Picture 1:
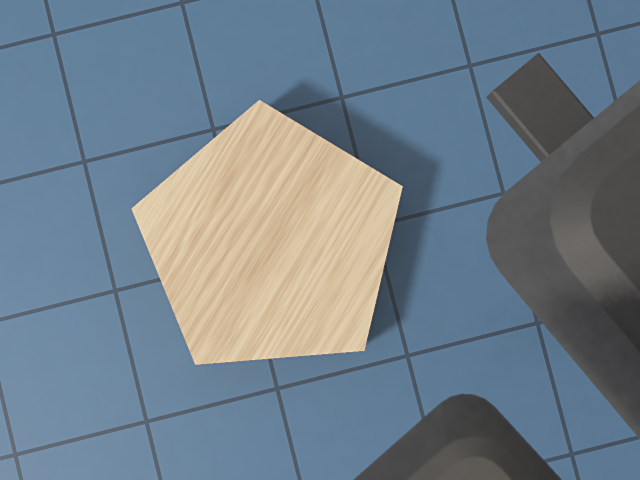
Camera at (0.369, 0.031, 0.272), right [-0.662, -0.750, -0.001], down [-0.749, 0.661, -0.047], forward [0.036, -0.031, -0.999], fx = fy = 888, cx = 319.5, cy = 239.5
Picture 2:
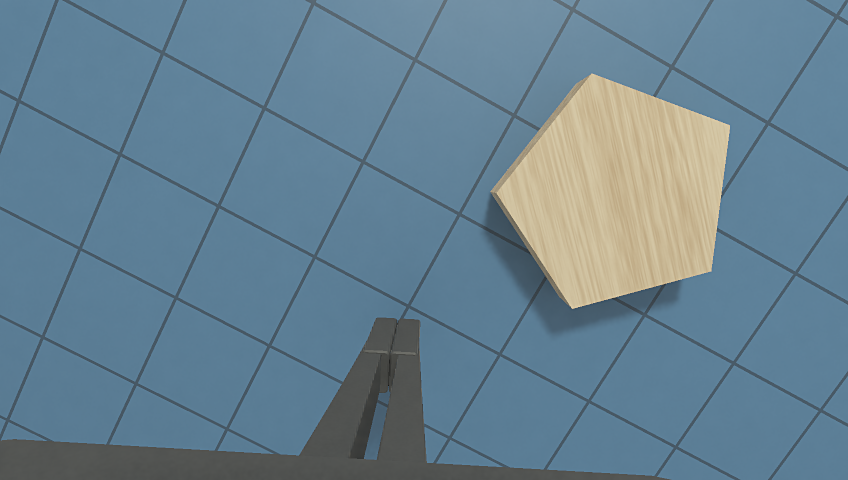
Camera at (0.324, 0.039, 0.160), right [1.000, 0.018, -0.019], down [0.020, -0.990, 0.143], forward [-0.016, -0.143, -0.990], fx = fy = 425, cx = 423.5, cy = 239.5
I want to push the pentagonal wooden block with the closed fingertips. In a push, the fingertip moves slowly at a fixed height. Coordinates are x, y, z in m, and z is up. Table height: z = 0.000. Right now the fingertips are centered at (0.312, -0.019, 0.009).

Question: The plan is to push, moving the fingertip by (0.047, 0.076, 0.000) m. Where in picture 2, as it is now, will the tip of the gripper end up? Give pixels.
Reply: (534, 129)

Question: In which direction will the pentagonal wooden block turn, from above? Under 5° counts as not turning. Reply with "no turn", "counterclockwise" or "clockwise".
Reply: clockwise
